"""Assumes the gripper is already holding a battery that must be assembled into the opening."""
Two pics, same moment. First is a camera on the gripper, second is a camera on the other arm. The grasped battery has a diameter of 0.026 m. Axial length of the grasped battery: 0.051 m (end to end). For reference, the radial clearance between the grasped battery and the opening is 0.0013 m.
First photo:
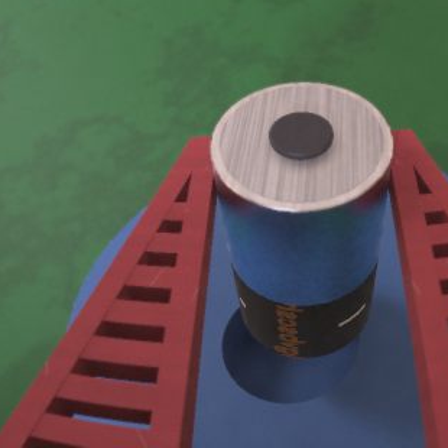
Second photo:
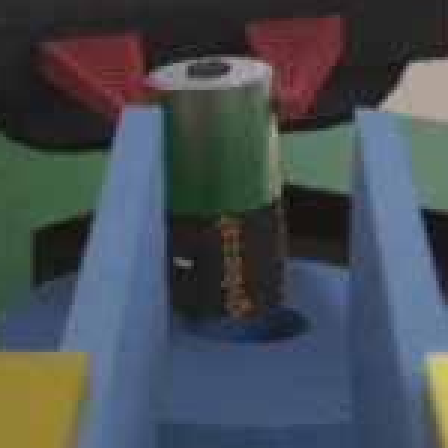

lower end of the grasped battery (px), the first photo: (305,303)
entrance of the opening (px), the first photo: (289,341)
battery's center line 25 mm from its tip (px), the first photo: (304,237)
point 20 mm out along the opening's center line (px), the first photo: (273,306)
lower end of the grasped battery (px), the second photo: (227,296)
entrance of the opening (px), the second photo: (244,321)
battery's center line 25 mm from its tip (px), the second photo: (218,187)
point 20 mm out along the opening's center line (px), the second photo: (247,235)
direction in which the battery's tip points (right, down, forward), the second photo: [0.07, 0.93, 0.36]
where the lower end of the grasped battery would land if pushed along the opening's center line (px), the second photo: (226,330)
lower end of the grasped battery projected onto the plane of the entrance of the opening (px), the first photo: (310,317)

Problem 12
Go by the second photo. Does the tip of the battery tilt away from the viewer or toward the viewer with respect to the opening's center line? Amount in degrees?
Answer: 4° away

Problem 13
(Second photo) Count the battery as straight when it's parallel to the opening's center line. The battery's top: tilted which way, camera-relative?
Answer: Toward the camera.

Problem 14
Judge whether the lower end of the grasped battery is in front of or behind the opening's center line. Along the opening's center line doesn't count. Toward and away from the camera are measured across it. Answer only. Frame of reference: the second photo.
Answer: in front

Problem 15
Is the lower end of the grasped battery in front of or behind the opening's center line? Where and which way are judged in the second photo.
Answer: in front

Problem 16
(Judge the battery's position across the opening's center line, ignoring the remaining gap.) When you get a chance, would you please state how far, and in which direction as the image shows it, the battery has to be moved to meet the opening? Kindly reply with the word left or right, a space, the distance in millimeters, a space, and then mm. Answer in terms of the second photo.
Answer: right 3.8 mm
